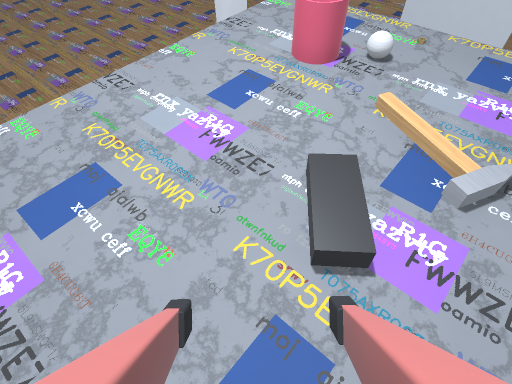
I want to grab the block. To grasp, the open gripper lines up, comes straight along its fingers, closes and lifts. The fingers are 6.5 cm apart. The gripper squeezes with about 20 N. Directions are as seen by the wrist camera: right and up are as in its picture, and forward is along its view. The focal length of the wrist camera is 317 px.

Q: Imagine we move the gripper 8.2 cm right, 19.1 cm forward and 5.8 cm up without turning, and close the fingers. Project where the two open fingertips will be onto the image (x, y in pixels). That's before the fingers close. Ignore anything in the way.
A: (304, 192) and (364, 190)

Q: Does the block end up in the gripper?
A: Yes
